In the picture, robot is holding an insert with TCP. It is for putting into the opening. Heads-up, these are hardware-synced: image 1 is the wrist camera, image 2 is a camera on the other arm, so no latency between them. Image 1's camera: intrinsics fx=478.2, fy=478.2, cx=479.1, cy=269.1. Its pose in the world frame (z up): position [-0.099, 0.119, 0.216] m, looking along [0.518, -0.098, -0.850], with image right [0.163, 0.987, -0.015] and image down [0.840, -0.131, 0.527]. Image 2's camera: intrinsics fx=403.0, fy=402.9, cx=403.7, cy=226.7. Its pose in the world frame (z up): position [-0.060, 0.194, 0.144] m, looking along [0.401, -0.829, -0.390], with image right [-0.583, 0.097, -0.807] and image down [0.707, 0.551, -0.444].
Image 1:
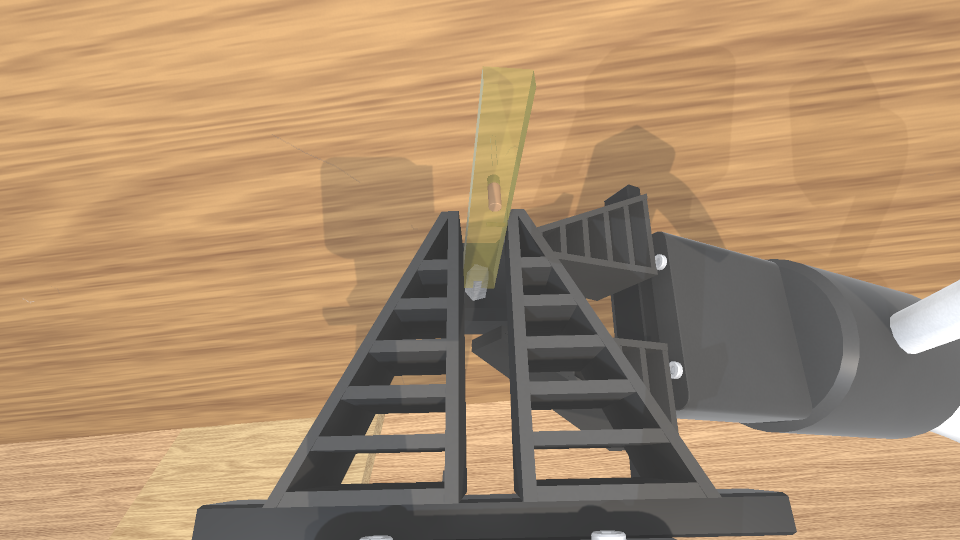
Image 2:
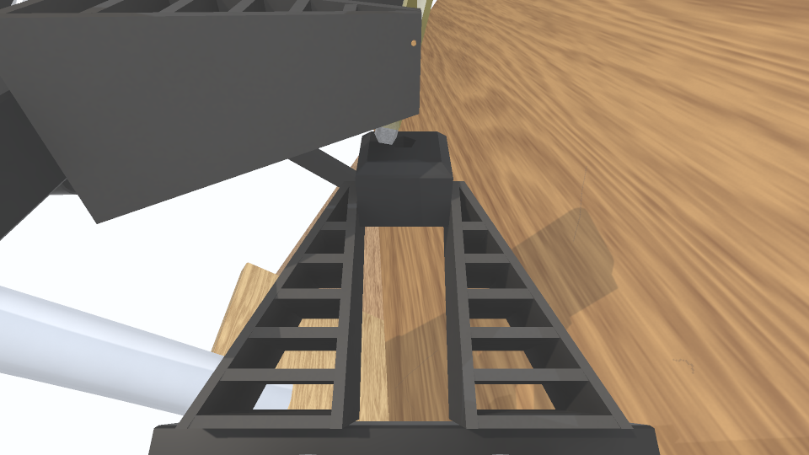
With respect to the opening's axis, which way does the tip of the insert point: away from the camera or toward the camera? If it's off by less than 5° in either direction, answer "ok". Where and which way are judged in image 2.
Away
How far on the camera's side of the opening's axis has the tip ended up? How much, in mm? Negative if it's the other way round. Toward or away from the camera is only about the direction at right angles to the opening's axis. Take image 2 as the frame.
-0.3
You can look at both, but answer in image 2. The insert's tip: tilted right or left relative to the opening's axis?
Left
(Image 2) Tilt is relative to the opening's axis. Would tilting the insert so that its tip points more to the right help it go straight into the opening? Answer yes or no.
yes
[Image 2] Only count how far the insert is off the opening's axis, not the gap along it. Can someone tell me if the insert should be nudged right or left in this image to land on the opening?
It should be nudged right.
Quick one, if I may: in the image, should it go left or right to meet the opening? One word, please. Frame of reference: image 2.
right
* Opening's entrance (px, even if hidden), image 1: (476, 277)
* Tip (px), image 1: (475, 292)
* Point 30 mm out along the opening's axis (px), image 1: (472, 220)
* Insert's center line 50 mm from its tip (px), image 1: (501, 122)
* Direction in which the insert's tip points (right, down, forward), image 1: [-0.09, 0.57, 0.82]
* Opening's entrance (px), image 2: (403, 142)
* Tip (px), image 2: (385, 138)
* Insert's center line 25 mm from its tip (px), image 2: (411, 26)
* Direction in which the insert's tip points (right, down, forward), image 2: [-0.23, 0.67, 0.71]
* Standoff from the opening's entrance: 0.9 mm
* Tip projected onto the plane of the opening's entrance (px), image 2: (385, 141)
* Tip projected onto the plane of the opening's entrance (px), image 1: (476, 293)
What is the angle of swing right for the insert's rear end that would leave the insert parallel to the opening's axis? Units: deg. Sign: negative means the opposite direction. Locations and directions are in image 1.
-7
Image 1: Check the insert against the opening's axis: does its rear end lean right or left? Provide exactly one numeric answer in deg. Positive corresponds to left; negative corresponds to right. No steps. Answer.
-7
